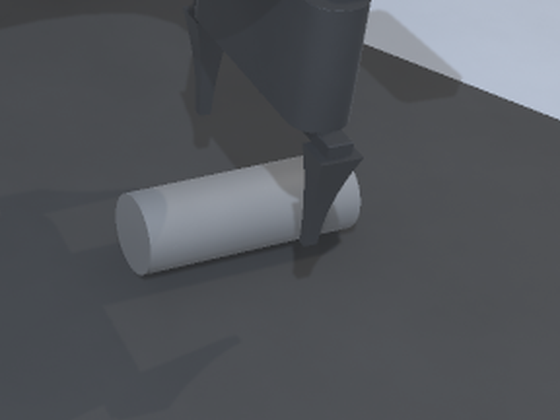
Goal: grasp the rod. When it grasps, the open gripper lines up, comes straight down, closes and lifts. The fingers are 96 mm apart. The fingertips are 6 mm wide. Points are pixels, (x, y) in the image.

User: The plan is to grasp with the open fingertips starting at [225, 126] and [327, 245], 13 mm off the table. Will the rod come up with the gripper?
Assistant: Yes
